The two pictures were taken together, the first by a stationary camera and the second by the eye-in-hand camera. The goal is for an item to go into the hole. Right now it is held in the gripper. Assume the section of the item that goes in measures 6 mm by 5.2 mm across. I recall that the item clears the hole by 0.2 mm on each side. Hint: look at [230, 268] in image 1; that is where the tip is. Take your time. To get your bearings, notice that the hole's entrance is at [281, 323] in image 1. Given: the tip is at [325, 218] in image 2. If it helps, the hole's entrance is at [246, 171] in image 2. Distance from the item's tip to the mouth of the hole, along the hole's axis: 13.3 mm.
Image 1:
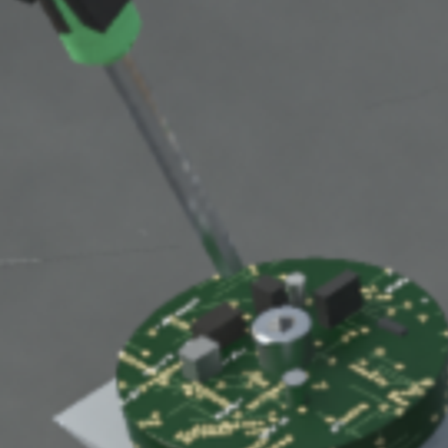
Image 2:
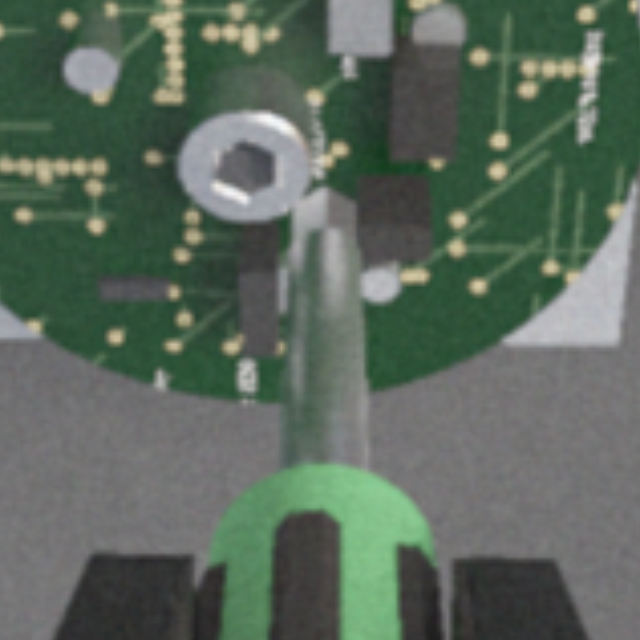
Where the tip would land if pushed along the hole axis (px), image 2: [326, 128]
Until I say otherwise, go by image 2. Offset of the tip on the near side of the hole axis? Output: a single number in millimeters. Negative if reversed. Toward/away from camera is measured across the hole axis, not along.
5.0
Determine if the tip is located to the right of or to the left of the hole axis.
Right
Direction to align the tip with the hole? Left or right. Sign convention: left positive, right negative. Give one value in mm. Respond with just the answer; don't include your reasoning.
7.1
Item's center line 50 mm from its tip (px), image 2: [322, 493]
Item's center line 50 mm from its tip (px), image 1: [127, 78]
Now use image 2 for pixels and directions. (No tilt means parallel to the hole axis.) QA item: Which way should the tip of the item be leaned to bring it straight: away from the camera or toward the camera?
The tip should be leaned 17° toward the camera.
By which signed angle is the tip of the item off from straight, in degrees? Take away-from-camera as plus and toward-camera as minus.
+17°
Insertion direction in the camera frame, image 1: [0.14, 0.69, 0.71]
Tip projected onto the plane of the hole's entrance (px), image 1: [241, 322]
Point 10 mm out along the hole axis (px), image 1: [274, 282]
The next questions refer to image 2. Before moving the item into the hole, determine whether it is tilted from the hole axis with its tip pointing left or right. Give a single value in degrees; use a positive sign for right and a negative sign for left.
0
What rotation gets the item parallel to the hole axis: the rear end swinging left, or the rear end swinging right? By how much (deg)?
0°
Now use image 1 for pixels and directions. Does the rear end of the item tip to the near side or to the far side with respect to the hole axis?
Near side
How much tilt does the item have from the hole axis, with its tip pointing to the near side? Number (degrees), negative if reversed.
-10
